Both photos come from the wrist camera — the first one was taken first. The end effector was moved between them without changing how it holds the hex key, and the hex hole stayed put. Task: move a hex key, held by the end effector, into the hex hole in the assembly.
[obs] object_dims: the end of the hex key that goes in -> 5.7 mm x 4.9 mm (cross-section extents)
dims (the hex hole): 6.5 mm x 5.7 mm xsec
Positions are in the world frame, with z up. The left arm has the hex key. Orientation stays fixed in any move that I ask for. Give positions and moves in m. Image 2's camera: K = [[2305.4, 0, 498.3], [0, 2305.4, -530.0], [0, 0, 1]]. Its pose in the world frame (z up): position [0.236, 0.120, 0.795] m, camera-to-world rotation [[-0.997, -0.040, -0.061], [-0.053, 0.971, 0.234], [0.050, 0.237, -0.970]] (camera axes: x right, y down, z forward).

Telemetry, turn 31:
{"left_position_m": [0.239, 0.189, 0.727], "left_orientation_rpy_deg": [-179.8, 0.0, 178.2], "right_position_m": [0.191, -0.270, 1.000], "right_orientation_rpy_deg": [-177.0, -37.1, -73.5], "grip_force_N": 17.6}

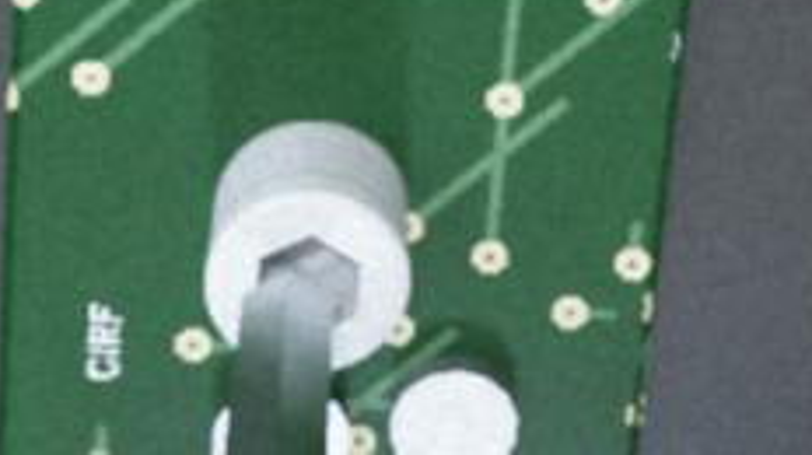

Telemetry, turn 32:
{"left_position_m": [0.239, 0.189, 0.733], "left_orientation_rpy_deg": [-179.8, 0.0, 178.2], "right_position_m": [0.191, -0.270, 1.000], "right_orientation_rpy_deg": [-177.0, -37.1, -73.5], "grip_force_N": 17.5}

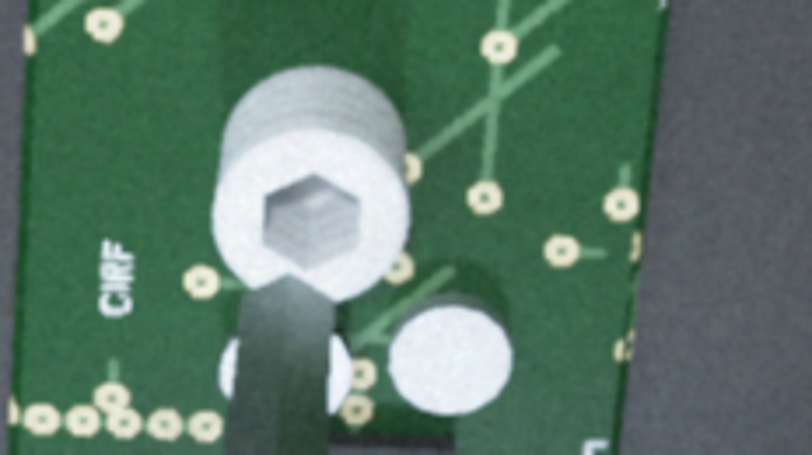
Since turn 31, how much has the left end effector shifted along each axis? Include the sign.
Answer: [0.000, 0.000, 0.006]

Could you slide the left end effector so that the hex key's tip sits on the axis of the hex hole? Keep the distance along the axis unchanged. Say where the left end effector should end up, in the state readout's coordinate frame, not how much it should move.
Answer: [0.238, 0.189, 0.733]
